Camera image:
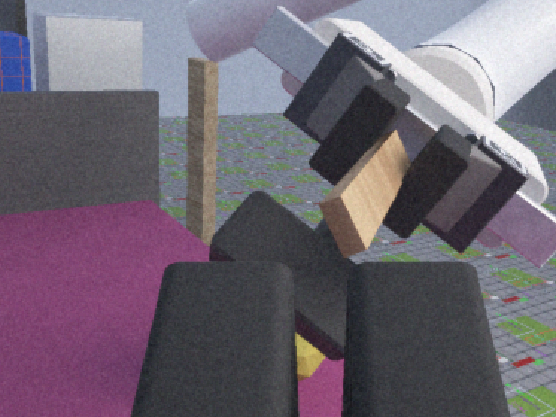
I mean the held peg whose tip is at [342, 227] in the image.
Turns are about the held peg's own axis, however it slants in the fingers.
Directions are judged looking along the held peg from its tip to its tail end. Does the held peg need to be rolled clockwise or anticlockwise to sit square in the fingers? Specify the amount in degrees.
28 degrees anticlockwise
